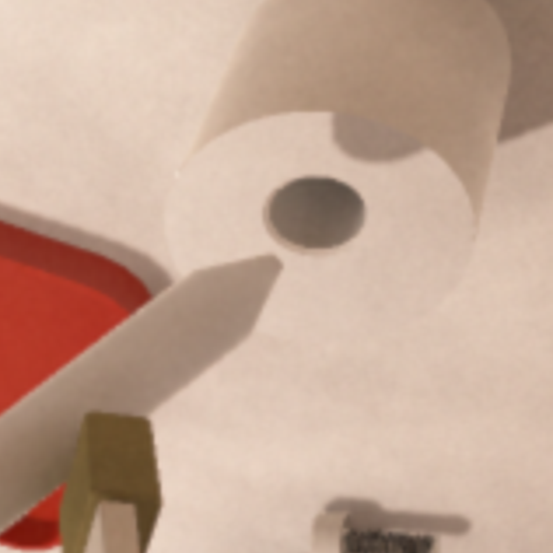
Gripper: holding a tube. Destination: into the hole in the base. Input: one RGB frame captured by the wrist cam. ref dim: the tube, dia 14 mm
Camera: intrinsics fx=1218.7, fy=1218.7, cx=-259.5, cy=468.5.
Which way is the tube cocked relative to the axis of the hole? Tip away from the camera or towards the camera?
towards
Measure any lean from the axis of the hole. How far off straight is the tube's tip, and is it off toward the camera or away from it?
10°, toward the camera
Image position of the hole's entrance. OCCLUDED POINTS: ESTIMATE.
[315, 216]
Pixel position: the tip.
[273, 262]
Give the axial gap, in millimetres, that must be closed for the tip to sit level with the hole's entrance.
22.3 mm
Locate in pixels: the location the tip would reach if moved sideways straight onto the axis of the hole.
[288, 301]
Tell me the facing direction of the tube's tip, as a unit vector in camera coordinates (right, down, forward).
[0.79, -0.58, 0.17]
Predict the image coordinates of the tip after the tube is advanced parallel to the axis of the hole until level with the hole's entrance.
[303, 178]
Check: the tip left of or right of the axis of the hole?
left
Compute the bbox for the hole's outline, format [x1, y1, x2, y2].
[268, 179, 365, 252]
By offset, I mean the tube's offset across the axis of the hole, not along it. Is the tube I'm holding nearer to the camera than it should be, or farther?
It's nearer than it should be.
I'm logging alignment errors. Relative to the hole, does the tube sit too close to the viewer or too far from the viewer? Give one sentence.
It sits too close to the viewer.
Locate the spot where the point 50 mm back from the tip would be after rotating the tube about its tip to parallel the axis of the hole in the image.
[194, 492]
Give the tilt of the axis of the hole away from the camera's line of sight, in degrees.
38 degrees
